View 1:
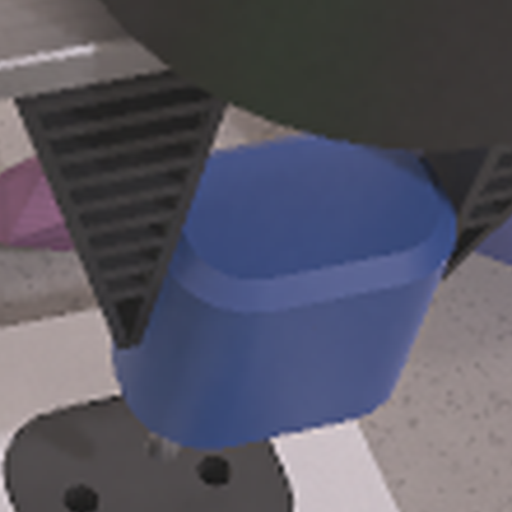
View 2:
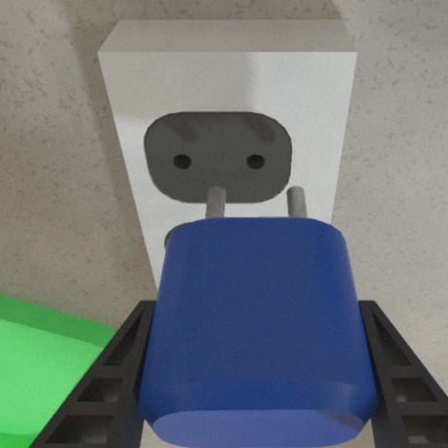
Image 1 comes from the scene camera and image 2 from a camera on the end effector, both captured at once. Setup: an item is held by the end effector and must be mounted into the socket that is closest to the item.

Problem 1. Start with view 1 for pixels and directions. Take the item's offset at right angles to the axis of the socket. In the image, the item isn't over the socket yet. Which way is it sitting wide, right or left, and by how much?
Right, 8.9 mm
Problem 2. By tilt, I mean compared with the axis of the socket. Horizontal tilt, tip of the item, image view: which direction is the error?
Left
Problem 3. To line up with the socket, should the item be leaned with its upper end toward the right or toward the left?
Its upper end should be leaned toward the left.
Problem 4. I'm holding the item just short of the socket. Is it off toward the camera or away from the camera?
It's off away from the camera.
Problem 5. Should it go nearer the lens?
Yes
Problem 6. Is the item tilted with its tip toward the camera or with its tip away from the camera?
It's tilted 2° with its tip away from the camera.
